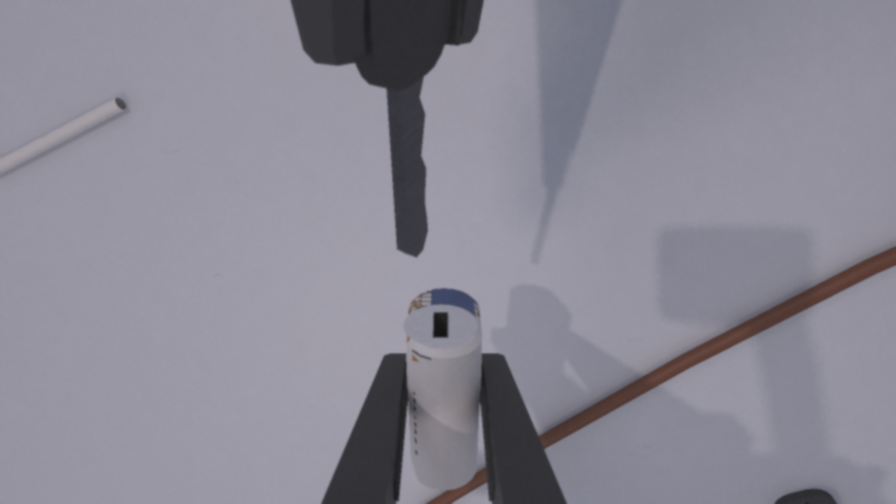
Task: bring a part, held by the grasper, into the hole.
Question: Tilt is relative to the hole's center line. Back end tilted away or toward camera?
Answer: toward
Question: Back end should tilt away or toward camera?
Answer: away
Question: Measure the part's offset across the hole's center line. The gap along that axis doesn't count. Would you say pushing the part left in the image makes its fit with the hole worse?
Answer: Yes
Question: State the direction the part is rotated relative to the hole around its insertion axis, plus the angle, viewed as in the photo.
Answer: clockwise, 27°
